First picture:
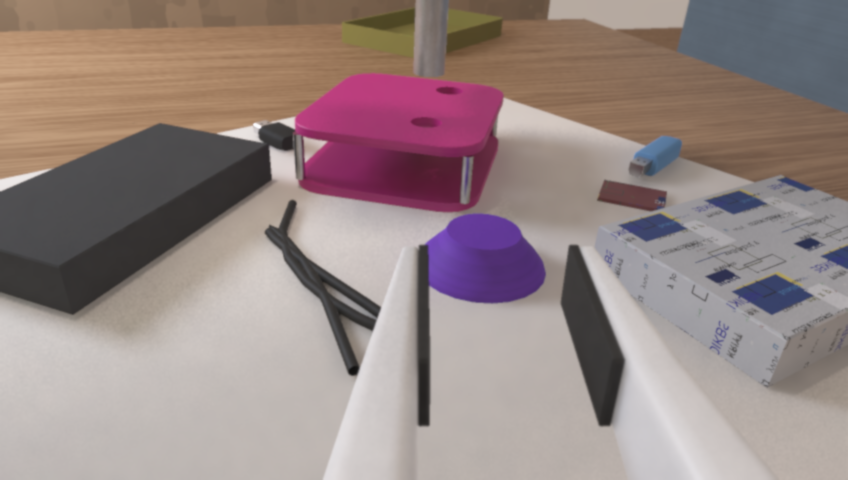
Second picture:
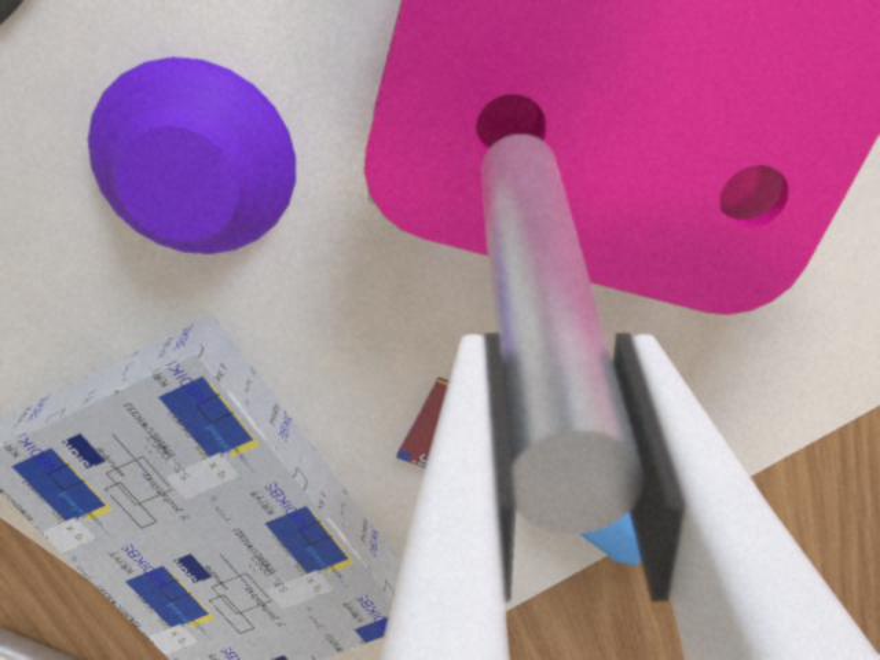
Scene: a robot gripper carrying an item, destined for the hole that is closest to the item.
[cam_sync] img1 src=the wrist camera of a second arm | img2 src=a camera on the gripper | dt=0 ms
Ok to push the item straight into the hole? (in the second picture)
Yes. It's lined up and straight, so slide it straight in.
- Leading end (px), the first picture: (428, 72)
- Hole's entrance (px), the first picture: (426, 122)
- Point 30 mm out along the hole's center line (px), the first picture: (429, 60)
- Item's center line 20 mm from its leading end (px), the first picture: (431, 28)
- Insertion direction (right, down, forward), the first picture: [-0.04, 0.87, 0.50]
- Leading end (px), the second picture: (519, 171)
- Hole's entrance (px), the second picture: (511, 128)
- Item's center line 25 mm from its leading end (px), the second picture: (528, 225)
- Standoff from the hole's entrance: 24 mm
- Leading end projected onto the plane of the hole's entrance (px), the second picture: (511, 129)
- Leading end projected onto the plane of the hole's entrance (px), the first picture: (426, 122)
